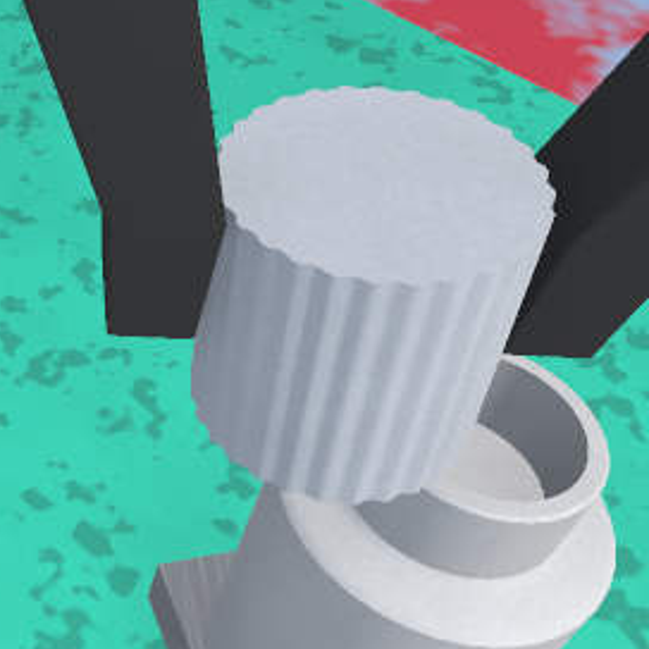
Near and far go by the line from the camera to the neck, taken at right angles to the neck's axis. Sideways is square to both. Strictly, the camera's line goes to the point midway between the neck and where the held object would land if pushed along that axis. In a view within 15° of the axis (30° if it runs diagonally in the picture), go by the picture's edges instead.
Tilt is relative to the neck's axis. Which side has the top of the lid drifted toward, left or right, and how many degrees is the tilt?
Left, 6°
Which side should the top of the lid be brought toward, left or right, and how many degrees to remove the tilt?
Right, 6°
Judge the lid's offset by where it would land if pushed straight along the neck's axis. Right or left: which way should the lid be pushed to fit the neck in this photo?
It should be pushed to the right.
